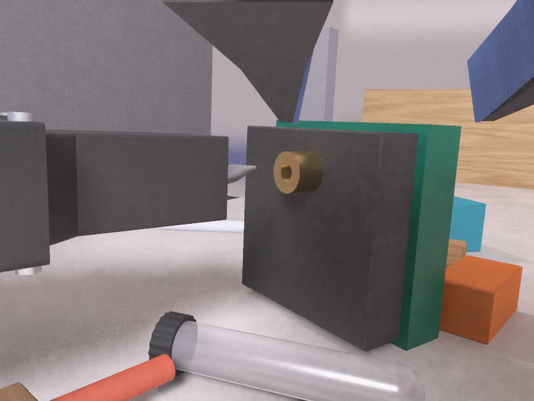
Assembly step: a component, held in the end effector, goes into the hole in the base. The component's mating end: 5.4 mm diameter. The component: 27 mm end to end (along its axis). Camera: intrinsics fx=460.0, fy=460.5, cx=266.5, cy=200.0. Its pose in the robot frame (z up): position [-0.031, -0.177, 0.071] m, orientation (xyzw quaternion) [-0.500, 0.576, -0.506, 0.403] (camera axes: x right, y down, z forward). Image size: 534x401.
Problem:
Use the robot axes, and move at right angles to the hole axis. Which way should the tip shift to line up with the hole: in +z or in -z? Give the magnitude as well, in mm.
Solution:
2.1 mm -z
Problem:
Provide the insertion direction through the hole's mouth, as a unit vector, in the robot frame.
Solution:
[0.44, -0.90, 0.00]
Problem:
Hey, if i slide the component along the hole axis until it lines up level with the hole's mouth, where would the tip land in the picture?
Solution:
(287, 166)
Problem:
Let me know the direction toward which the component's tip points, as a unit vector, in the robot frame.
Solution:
[0.44, -0.88, 0.21]
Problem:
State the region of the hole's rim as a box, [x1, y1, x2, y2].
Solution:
[280, 163, 291, 181]
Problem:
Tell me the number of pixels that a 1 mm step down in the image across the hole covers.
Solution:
3.0
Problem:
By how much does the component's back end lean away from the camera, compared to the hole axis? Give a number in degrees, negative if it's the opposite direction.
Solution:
1.1
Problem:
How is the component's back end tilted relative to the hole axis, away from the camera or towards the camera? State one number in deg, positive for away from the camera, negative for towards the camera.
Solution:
1.1
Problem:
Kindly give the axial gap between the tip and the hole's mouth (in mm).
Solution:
12.8
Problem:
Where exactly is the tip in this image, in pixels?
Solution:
(255, 167)
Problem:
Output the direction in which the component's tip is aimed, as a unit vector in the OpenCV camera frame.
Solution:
[0.79, -0.27, 0.55]
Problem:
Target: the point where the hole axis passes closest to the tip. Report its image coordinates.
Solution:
(254, 173)
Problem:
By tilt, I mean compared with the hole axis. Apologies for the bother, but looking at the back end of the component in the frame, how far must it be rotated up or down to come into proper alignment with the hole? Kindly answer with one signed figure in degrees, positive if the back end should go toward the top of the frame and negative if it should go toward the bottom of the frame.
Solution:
+11.9°
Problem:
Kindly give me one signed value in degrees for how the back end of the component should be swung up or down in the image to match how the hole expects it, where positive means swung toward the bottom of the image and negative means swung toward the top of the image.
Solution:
-11.9°
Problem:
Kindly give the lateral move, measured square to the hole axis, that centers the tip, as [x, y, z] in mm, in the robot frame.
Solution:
[0.5, 0.2, -2.1]
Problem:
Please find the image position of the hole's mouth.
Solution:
(286, 172)
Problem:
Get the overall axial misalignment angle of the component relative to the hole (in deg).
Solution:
12.0
